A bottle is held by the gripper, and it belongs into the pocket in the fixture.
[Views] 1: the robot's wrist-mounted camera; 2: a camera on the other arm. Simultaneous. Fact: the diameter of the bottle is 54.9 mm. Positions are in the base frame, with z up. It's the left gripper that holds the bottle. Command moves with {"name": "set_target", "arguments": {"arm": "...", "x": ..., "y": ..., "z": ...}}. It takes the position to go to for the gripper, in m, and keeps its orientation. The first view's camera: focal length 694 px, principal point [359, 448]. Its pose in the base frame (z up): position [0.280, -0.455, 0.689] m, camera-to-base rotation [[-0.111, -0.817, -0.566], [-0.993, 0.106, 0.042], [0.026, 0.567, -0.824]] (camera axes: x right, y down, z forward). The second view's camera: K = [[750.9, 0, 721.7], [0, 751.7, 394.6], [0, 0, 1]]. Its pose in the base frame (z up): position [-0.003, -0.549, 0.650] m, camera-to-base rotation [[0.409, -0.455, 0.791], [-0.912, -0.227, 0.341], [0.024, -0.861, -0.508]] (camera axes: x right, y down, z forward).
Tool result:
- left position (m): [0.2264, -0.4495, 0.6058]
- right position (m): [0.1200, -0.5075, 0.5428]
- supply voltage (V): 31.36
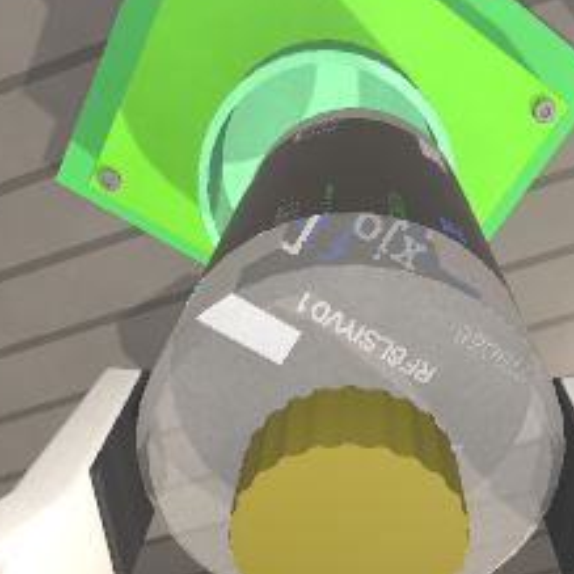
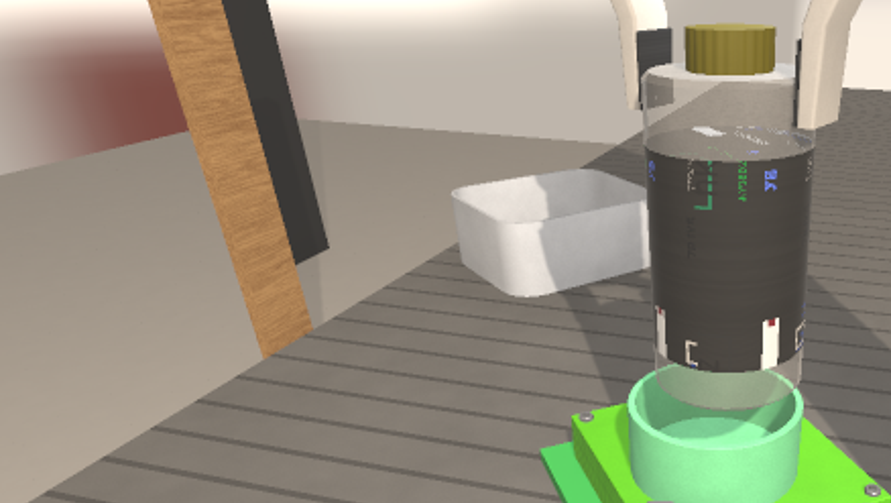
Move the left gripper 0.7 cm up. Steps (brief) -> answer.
Now at [0.2264, -0.4495, 0.6058]
Move by [0.0000, 0.0000, 0.0070]
x: 0.2264 + 0.0000 = 0.2264
y: -0.4495 + 0.0000 = -0.4495
z: 0.6058 + 0.0070 = 0.6128
Answer: {"name": "set_target", "arguments": {"arm": "left", "x": 0.2264, "y": -0.4495, "z": 0.6128}}
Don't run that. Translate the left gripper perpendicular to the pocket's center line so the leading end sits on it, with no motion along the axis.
{"name": "set_target", "arguments": {"arm": "left", "x": 0.2301, "y": -0.4428, "z": 0.6058}}
